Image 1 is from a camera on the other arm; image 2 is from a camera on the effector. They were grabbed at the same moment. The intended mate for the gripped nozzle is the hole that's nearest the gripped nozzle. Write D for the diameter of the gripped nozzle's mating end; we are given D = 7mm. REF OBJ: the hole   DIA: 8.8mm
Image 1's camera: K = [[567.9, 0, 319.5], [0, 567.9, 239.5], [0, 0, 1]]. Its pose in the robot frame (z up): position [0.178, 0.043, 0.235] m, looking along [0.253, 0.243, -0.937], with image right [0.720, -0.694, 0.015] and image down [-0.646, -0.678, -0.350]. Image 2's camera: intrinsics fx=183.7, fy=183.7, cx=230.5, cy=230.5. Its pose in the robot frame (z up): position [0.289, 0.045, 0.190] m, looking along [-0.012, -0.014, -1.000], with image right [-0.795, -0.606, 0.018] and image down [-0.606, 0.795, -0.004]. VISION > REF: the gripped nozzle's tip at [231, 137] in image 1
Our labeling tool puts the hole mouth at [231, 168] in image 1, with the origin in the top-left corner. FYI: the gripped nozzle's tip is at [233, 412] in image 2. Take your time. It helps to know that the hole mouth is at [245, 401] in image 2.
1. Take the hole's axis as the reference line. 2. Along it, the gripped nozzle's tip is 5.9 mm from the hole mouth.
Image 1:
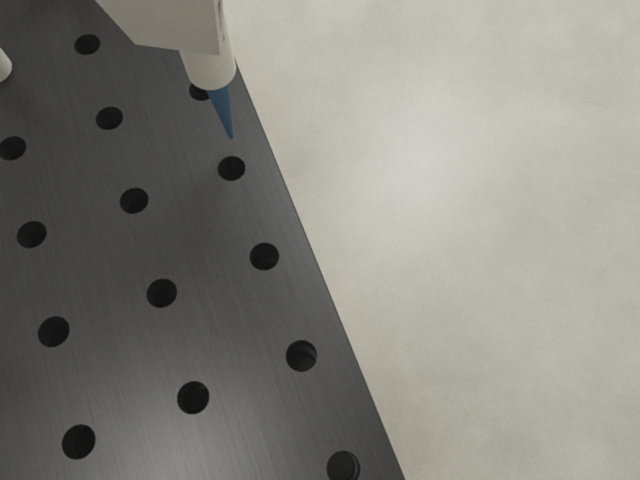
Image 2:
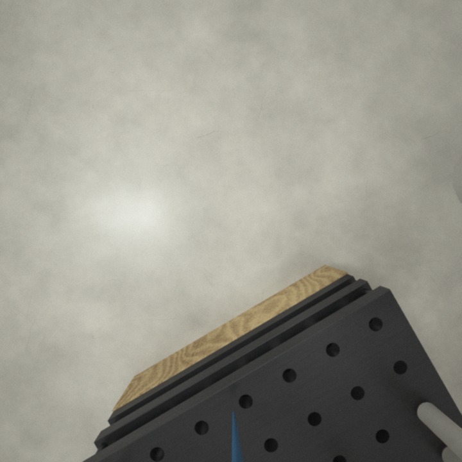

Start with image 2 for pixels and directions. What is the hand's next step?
Swing the gripped nozzle's tail end 2.2° left, pivoting on its tip. Move the gripped nozzle 8 mm right. Then guide it straight in.
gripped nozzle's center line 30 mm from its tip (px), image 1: [214, 80]
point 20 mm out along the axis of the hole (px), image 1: [222, 134]
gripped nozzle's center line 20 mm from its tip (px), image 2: [236, 454]
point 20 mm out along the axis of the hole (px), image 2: [249, 438]
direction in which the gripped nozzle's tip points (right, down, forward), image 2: [-0.06, 0.00, 1.00]
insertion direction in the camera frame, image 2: [-0.02, 0.00, 1.00]
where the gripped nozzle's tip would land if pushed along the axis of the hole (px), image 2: [233, 403]
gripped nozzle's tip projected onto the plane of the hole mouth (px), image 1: [233, 146]
